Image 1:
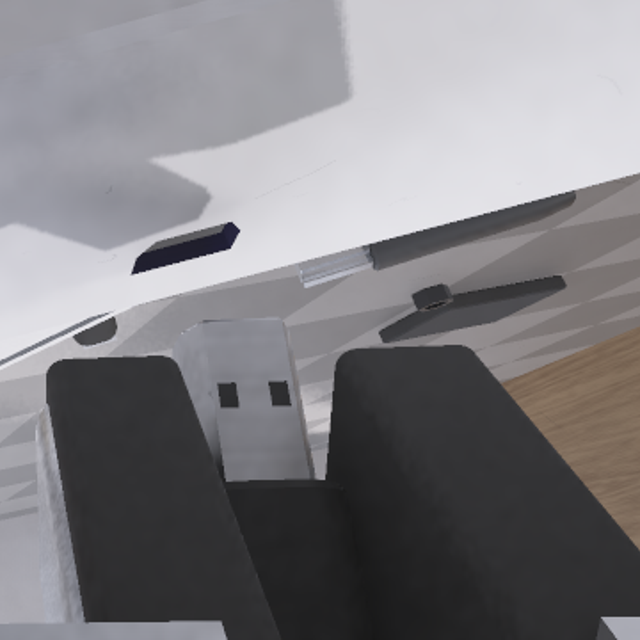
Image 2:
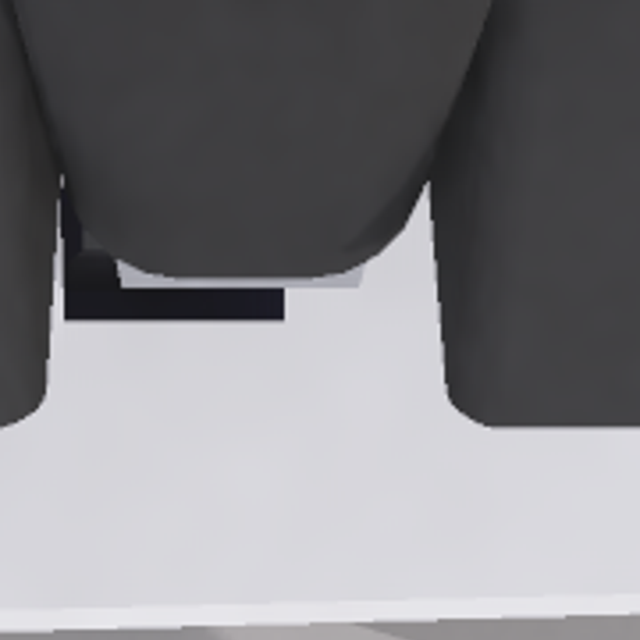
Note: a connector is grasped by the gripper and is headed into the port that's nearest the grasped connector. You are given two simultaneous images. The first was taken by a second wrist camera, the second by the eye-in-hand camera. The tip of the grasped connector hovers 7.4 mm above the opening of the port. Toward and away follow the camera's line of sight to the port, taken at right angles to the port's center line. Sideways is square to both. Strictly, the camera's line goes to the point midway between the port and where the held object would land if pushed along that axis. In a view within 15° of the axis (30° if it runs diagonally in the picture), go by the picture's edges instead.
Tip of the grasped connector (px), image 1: (231, 333)
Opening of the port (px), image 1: (186, 247)
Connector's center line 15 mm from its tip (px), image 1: (264, 538)
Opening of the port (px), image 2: (172, 215)
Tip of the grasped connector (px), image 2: (240, 177)
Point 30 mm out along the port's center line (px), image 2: (416, 4)
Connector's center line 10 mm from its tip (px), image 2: (243, 92)
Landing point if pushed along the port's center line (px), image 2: (195, 214)
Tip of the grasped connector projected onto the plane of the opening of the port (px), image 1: (197, 244)

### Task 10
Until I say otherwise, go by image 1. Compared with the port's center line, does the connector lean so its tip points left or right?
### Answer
Right

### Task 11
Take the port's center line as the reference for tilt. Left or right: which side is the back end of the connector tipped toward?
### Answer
Left

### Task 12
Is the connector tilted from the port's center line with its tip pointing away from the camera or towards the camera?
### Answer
Away

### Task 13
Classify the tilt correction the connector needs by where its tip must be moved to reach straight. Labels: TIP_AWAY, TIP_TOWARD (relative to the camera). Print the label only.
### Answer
TIP_TOWARD

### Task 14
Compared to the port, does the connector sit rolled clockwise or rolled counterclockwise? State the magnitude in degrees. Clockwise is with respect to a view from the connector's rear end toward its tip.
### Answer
2° clockwise

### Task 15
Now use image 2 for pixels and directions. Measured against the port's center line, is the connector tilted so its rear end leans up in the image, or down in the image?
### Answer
Up
